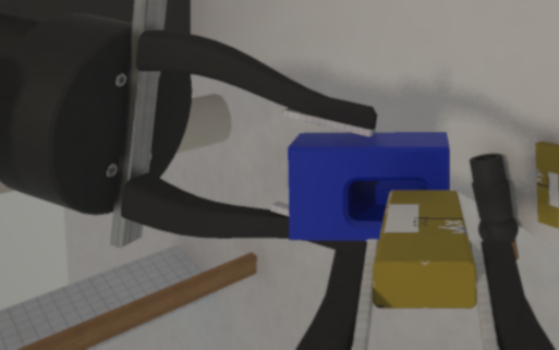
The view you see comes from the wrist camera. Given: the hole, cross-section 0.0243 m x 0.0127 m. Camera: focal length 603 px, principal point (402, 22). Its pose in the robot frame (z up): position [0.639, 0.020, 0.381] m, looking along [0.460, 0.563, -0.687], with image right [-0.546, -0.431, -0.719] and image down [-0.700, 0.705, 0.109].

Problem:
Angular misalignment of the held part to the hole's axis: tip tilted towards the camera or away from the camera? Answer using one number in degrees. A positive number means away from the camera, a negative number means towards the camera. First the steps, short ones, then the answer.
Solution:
If it were straight, the held part would be seen about 19° from end-on
It's seen about 15° from end-on
Its back end leans 19 - 15 = 4° towards the camera, so its tip points away from the camera
Answer: 4
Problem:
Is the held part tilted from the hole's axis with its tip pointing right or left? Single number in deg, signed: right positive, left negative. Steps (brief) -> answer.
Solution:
Tip at (423, 205)
50 mm back along its center line: (424, 265)
If it were straight, that would be at (426, 284)
The difference has a component of 3.0 px left
At about 4.59 px/mm, that's 3.0 / 4.59 = 0.7 mm
Its back end leans asin(0.7 / 50) = 1° that way, so its tip points right
Answer: 1
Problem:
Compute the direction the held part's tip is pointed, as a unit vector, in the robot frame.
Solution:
[0.41, 0.58, -0.71]
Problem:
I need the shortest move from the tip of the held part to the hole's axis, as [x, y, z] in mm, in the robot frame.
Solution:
[6.3, 4.7, 7.7]
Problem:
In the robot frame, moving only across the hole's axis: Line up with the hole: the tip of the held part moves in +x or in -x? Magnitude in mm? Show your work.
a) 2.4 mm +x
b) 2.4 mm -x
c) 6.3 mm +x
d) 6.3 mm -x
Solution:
Move right ≈ -11.0 mm, along [-0.59, -0.40, -0.70]
Move away from the camera ≈ 0.3 mm, along [-0.65, 0.75, 0.12]
x: -11.0 × -0.59 + 0.3 × -0.65 = 6.3 mm
Answer: c
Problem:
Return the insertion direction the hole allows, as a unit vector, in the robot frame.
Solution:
[0.48, 0.52, -0.71]
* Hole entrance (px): (387, 202)
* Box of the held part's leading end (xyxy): [388, 189, 458, 220]
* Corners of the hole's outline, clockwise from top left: (347, 181), (427, 181), (427, 222), (347, 223)
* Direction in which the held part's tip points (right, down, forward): [0.03, 0.04, 1.00]
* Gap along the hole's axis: 1.5 mm
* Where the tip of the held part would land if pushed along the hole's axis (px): (423, 203)
